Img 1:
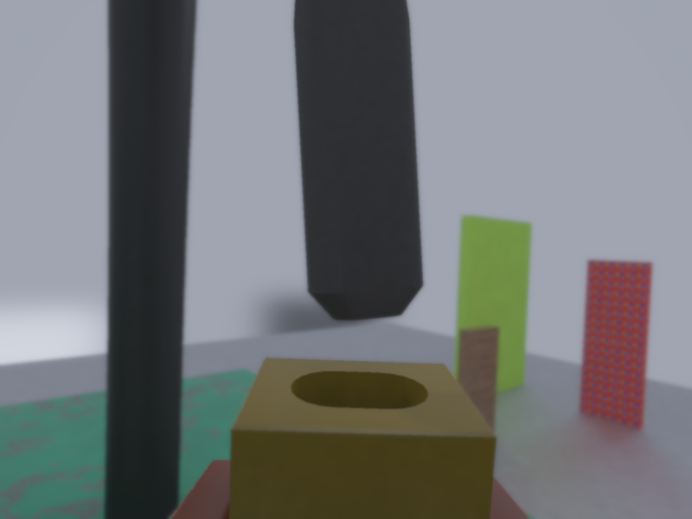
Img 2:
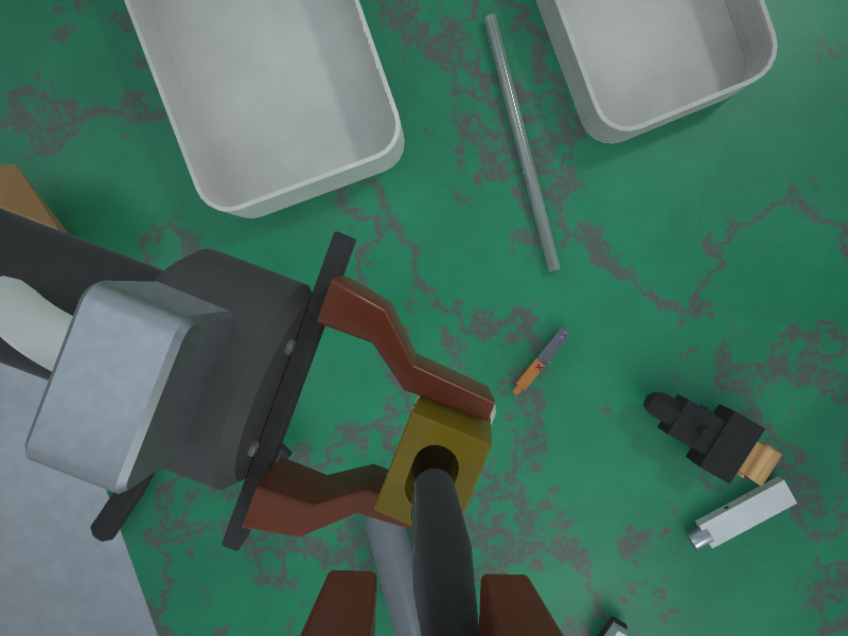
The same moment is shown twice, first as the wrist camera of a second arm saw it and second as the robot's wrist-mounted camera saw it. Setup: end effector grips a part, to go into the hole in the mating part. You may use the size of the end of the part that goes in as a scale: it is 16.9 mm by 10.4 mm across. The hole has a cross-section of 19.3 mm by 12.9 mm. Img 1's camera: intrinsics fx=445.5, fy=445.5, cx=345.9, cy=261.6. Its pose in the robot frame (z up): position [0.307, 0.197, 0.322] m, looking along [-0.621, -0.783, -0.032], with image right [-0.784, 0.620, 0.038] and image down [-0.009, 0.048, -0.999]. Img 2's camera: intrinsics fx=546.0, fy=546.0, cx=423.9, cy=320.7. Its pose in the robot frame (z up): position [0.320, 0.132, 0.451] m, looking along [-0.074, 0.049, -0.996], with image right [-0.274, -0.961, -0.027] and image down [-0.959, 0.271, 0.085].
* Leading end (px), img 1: (367, 316)
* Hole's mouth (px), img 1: (359, 388)
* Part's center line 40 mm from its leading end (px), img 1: (352, 34)
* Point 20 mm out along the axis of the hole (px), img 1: (366, 246)
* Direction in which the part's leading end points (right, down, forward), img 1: [0.05, 1.00, 0.01]
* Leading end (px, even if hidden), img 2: (432, 496)
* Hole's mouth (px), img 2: (431, 478)
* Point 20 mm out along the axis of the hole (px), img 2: (423, 506)
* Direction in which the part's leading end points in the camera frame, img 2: [-0.03, -0.01, 1.00]
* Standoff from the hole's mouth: 10 mm
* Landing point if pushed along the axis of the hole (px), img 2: (435, 482)
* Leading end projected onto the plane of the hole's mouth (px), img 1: (364, 384)

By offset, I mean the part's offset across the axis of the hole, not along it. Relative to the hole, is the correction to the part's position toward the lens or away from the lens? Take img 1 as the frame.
Toward the lens

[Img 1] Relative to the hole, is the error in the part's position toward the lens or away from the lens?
Away from the lens

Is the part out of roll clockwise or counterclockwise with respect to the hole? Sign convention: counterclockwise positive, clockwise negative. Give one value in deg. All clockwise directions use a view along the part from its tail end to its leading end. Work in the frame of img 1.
+16

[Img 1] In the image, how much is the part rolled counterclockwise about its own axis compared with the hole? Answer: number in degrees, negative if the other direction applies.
+16

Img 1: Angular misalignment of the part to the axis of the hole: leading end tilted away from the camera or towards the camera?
Towards

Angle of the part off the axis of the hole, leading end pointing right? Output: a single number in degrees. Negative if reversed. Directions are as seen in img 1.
+6

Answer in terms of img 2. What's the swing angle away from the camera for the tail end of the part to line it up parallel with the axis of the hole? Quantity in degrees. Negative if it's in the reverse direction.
+5
